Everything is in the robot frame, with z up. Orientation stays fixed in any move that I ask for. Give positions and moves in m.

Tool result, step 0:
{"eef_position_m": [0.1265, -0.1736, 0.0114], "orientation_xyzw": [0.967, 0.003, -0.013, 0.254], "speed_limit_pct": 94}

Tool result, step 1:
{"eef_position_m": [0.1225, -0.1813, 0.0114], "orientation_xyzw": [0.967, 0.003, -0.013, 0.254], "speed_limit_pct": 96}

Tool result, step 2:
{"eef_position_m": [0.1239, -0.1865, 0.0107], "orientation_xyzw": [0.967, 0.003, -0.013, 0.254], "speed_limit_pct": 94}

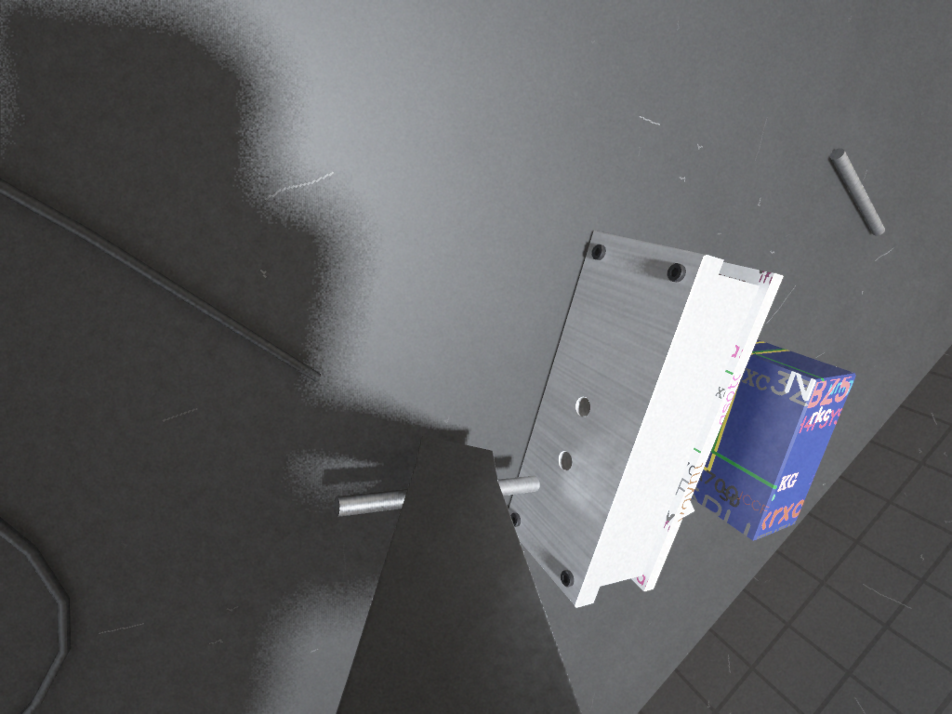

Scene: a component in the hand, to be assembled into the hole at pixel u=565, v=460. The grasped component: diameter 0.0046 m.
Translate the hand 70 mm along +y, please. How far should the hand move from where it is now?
[0.0000, 0.0700, 0.0000]
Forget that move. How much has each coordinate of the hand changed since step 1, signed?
[0.0014, -0.0052, -0.0007]
